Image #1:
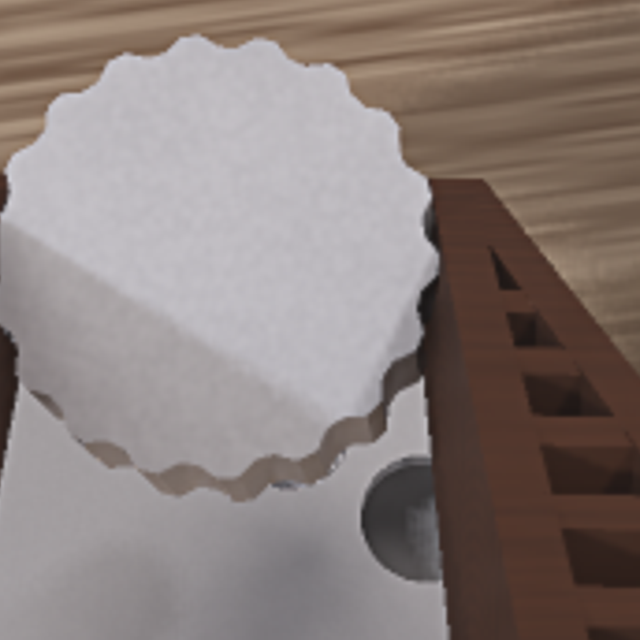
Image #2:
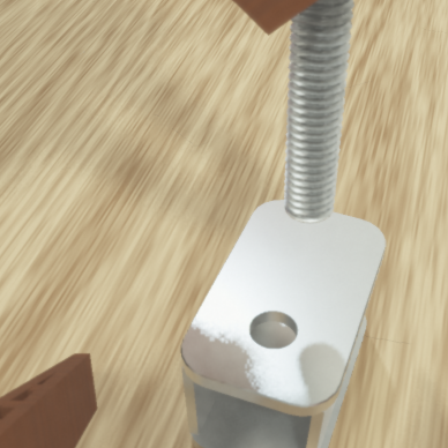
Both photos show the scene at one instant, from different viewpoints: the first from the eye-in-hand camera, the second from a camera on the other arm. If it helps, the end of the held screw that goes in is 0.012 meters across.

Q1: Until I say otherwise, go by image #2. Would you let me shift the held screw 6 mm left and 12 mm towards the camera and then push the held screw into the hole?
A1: No. Swing the held screw's upper end 3.9° towards the camera, pivoting on its tip. Then make that move, and slide it straight in.

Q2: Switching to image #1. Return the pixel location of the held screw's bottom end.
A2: x=289, y=426

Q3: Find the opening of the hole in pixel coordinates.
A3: x=423, y=518

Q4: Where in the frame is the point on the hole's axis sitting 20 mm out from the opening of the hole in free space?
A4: x=431, y=479

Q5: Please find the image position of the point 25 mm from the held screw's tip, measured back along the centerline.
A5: x=265, y=373

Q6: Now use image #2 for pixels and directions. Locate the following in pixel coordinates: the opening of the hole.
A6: x=273, y=329

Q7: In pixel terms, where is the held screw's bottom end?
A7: x=308, y=209

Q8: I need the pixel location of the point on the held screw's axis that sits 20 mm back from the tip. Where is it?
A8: x=313, y=133

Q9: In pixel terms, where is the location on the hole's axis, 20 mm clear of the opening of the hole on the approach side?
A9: x=277, y=278

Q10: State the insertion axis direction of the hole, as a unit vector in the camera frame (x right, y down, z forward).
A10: [-0.05, 0.63, 0.77]

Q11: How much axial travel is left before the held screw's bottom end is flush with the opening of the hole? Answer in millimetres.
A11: 32 mm

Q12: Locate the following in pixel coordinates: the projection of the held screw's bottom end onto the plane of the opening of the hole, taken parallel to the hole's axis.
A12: x=298, y=297

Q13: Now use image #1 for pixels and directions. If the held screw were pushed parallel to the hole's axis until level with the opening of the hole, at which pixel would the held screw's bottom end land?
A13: x=296, y=494
